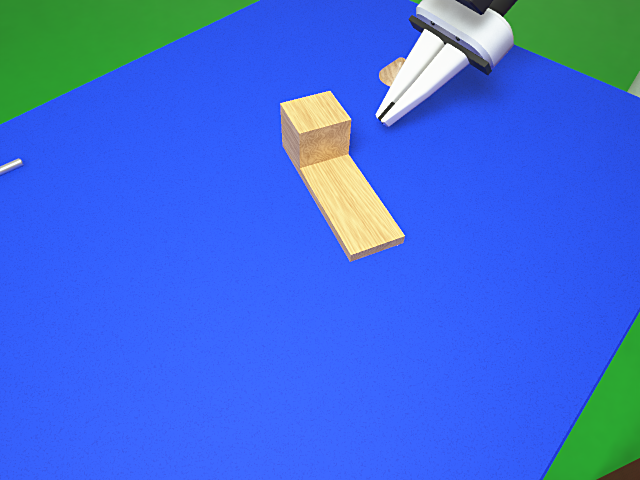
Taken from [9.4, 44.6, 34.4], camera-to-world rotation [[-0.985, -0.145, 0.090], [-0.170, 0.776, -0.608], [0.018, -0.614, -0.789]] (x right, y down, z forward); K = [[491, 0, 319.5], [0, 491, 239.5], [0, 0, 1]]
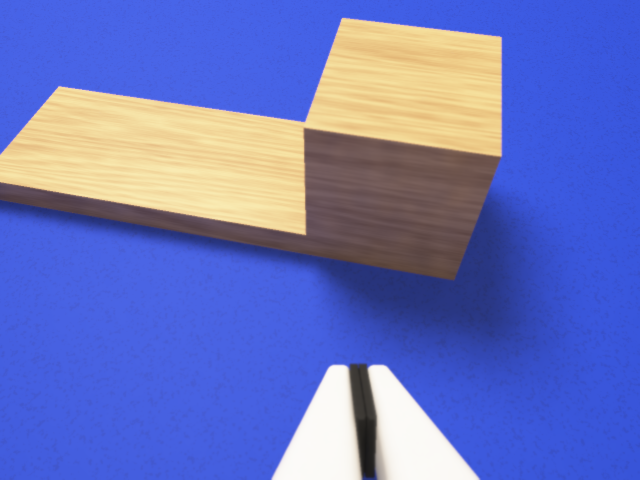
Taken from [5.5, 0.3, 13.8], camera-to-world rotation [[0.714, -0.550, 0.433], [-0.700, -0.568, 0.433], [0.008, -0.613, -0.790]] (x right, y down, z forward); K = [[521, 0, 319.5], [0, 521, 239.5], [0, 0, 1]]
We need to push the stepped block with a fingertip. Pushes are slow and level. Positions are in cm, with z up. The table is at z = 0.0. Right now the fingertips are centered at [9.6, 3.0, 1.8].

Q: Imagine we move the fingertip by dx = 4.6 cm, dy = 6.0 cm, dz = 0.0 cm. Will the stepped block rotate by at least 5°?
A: No.
